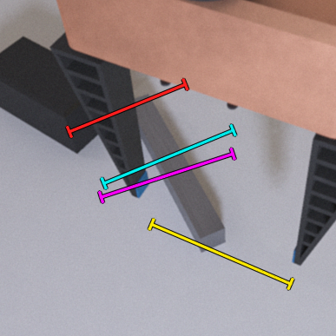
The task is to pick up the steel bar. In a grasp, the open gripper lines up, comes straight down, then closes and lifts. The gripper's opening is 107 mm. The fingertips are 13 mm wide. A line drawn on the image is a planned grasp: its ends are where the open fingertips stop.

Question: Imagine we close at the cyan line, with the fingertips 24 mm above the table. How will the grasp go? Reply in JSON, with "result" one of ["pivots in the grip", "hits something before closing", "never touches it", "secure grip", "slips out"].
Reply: {"result": "never touches it"}
